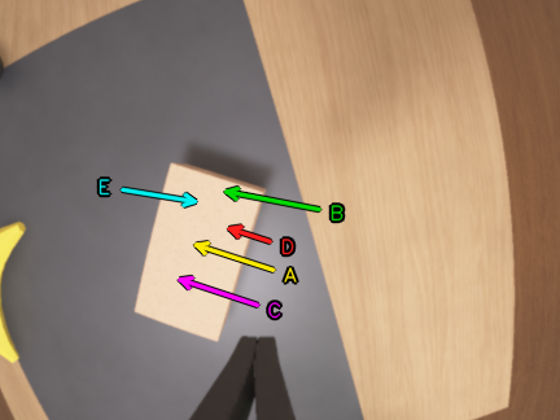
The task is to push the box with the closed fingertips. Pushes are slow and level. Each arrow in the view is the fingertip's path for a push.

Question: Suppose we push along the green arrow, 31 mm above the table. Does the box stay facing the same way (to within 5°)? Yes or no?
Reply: No
